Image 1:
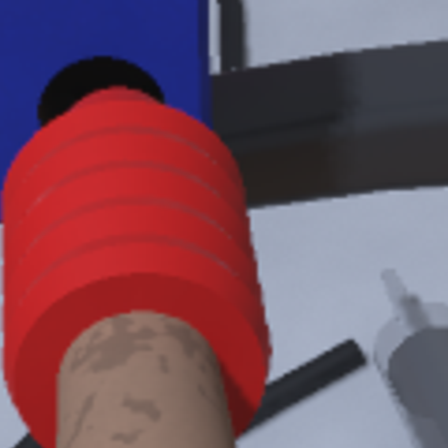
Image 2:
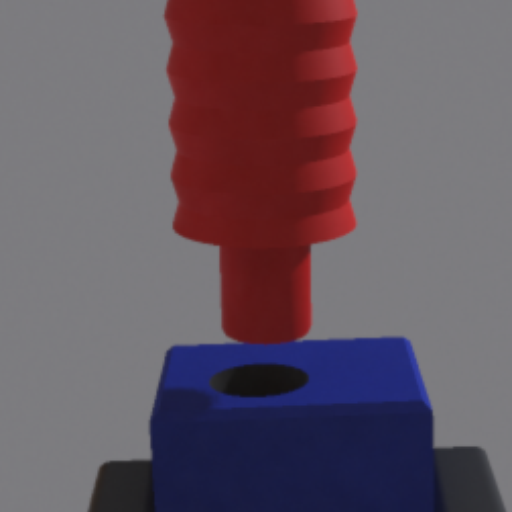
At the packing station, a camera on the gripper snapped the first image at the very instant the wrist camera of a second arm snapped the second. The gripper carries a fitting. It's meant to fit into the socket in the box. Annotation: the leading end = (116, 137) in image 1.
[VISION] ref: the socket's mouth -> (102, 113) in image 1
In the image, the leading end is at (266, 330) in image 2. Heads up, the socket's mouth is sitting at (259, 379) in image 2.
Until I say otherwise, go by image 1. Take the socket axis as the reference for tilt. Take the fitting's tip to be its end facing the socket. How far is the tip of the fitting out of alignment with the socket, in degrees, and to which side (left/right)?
2 degrees, left
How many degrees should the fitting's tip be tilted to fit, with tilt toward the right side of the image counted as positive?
2°
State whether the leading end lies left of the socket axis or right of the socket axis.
Right
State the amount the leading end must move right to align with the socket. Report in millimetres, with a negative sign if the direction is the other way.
-1.1
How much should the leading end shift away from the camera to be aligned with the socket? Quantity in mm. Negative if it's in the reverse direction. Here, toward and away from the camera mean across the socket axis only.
1.1
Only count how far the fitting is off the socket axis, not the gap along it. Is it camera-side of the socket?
Yes.
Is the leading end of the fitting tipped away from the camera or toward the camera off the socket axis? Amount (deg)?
Away, 1°
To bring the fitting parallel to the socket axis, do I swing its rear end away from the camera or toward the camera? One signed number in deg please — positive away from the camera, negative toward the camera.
1
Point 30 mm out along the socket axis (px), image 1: (106, 315)
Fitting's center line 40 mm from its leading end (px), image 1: (143, 421)
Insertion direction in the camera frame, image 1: [-0.03, -0.52, 0.85]
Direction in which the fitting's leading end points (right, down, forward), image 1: [-0.06, -0.50, 0.86]
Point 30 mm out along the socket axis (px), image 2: (246, 97)
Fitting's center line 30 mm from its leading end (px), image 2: (261, 39)
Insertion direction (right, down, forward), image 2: [0.03, 0.95, 0.30]
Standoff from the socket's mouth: 5.9 mm
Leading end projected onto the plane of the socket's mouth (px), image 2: (268, 383)
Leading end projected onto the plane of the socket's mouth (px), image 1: (115, 101)
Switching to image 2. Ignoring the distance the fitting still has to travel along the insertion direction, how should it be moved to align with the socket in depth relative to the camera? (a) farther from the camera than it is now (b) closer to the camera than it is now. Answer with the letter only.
a
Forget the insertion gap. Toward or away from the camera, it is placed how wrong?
Too much toward the camera
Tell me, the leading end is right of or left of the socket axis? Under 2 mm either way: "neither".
neither
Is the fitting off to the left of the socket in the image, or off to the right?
It's off to the right.
